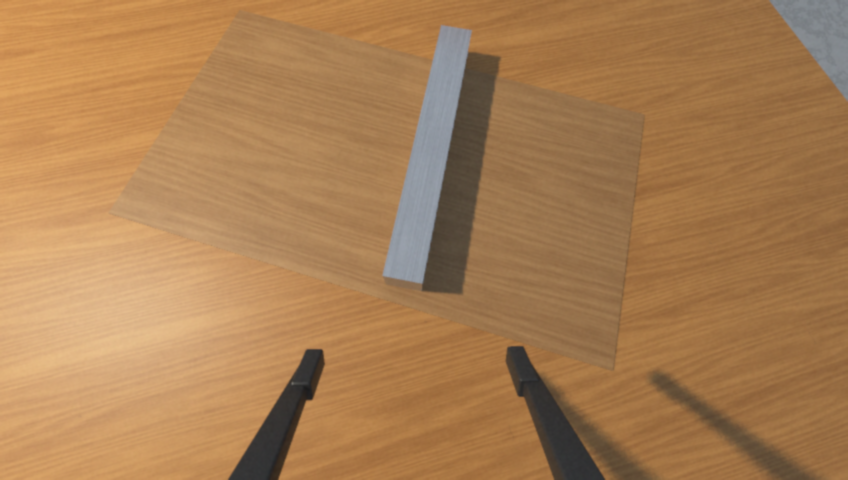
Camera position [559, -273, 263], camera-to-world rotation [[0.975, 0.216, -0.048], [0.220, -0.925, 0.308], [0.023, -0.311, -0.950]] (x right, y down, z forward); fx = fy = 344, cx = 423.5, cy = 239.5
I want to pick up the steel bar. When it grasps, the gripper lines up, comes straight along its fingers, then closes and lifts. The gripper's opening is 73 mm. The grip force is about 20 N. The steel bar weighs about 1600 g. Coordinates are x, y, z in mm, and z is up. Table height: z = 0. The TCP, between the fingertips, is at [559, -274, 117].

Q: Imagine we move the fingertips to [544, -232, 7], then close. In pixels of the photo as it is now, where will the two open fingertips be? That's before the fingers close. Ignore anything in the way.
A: [359, 292] and [457, 291]

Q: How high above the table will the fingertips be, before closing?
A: 7 mm

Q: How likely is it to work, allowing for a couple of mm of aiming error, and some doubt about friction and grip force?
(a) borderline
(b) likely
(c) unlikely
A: c

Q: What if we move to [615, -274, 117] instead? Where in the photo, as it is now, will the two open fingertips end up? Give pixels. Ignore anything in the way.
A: [461, 389] and [644, 386]

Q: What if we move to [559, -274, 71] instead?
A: [346, 355] and [484, 353]
